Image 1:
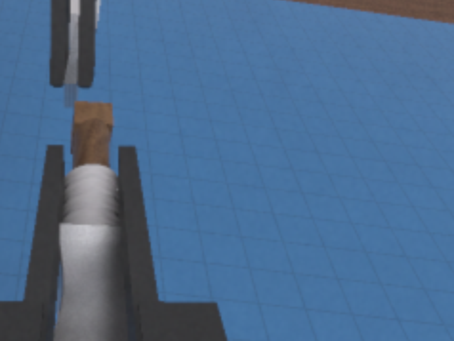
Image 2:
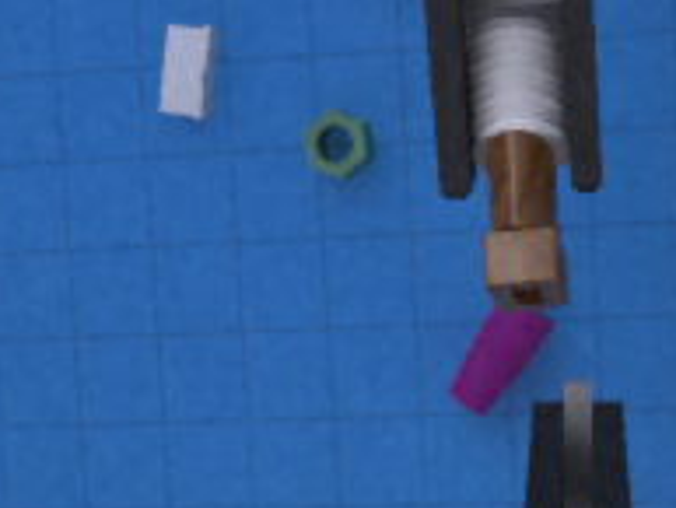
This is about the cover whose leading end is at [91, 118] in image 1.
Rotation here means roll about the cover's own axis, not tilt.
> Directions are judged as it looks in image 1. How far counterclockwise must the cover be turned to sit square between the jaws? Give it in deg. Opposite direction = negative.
5
